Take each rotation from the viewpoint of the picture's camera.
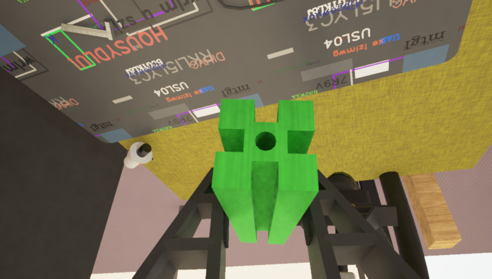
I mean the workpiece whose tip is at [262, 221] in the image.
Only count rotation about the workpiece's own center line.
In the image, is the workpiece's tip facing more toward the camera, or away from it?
Away

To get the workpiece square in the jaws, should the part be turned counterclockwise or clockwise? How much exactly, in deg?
Counterclockwise, 5 degrees

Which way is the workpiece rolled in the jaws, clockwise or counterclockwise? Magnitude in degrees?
Clockwise, 5 degrees
